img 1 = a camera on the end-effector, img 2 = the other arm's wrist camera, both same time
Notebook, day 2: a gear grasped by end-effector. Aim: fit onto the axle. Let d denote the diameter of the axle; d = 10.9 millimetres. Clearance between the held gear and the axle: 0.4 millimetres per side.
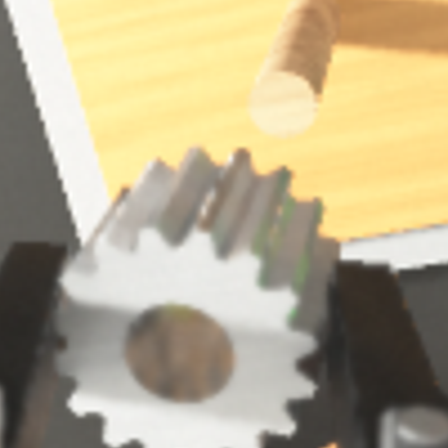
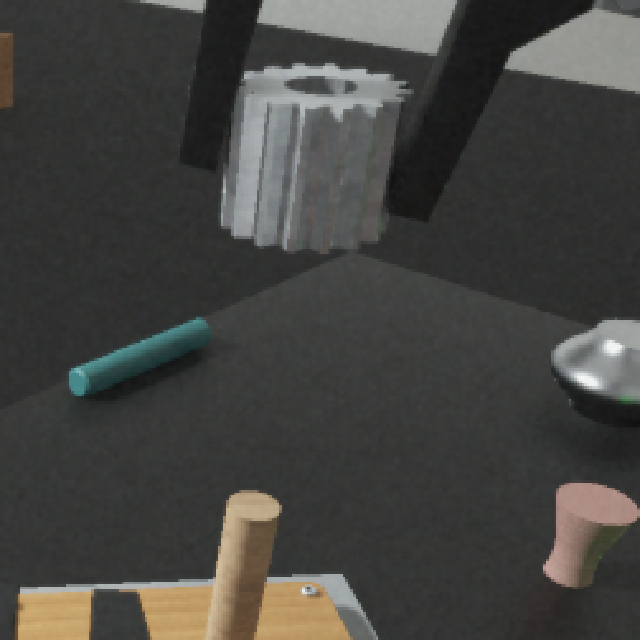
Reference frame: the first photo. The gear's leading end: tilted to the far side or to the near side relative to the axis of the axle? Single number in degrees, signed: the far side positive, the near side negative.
-2
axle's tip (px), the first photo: [282, 105]
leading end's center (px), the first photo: [221, 257]
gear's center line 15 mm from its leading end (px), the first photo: [194, 318]
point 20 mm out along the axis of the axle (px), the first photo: [267, 148]
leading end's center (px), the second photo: [301, 222]
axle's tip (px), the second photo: [254, 505]
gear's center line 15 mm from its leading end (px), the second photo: [314, 134]
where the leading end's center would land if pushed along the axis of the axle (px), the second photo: [250, 503]
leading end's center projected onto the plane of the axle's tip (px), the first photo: [278, 101]
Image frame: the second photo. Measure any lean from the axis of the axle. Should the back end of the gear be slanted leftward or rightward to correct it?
It should be slanted rightward.
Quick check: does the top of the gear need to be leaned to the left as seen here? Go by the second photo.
No.
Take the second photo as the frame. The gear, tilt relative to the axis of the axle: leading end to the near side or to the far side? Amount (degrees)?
far side, 2°
